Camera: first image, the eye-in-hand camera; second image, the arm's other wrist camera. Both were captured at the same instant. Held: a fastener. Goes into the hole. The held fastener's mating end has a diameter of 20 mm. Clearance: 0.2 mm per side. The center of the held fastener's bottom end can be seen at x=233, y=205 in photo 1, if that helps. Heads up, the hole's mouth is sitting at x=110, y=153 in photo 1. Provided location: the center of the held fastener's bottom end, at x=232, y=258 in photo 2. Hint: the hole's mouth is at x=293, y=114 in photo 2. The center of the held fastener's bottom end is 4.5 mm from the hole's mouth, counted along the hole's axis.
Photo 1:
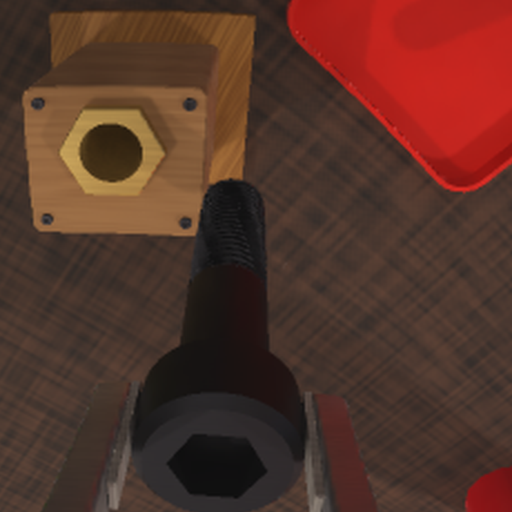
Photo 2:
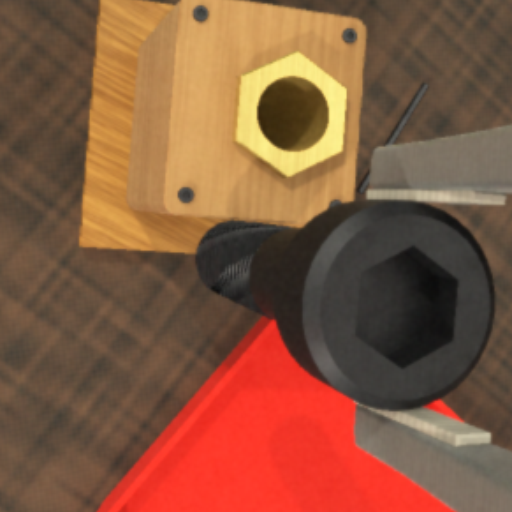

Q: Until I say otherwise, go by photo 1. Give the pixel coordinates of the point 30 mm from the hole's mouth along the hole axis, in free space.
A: x=90, y=188

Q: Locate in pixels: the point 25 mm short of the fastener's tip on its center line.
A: x=230, y=240

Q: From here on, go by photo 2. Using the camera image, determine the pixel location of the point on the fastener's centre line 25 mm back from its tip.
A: x=256, y=265

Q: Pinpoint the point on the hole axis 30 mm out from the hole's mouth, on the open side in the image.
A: x=329, y=104

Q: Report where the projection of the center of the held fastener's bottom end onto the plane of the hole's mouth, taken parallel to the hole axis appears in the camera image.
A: x=228, y=257

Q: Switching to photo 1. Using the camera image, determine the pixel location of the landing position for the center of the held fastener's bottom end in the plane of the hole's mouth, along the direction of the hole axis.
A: x=233, y=200

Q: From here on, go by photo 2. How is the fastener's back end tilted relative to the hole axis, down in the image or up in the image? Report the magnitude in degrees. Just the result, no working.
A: 0°

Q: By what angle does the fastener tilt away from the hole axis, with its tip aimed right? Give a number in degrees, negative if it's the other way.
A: 0

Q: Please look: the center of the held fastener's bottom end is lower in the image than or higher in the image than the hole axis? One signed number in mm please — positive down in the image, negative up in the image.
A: 37.9

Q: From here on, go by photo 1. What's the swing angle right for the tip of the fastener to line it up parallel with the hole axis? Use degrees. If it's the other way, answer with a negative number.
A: 0
